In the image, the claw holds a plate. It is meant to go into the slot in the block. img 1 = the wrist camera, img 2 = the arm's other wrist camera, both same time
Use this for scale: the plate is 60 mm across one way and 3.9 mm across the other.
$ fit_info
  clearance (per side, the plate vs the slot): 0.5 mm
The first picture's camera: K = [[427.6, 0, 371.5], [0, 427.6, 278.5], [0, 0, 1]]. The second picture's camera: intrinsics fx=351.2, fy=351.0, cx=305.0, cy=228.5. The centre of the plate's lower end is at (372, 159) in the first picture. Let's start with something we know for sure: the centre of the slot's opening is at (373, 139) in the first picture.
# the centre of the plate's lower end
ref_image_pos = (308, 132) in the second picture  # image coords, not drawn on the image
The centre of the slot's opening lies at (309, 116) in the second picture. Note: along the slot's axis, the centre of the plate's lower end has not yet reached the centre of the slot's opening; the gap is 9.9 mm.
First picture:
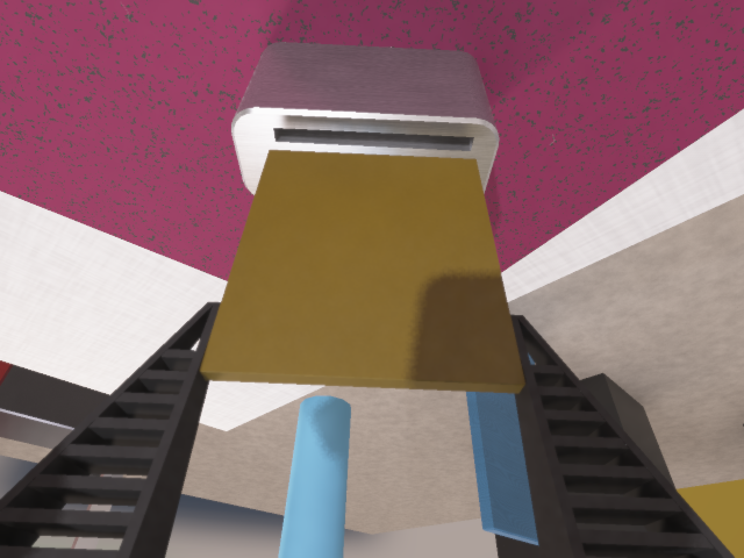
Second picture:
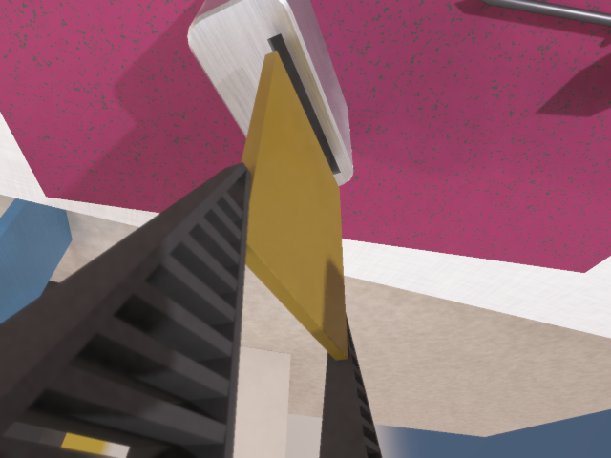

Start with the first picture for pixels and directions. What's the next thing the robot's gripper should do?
It's lined up and straight, so slide it straight in.
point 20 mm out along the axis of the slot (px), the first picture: (371, 180)
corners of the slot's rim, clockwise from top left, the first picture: (273, 127), (474, 137), (470, 151), (275, 142)
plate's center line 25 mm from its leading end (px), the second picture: (306, 179)
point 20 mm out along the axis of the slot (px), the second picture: (308, 149)
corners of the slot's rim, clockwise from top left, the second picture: (266, 39), (280, 33), (340, 172), (330, 175)
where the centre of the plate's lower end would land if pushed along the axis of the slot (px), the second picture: (308, 116)
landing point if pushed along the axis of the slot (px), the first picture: (373, 140)
